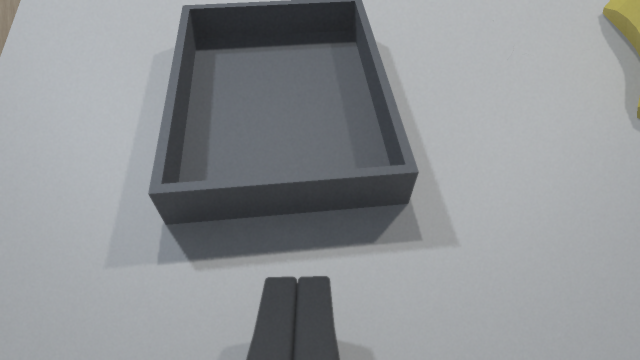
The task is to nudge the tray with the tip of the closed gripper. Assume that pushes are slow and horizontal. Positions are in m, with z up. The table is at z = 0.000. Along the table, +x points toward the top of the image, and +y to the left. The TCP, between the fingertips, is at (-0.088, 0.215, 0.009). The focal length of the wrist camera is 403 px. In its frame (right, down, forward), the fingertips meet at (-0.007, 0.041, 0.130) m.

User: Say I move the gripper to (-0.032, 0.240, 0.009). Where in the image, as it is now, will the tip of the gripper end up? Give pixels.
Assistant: (241, 171)

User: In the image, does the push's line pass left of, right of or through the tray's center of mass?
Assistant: Left of it

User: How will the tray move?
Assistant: It slides, and turns clockwise by about 10° (seen from above).

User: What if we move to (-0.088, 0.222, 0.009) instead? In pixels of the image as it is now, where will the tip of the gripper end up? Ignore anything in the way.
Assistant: (275, 306)

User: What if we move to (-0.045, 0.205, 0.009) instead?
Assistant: (327, 197)
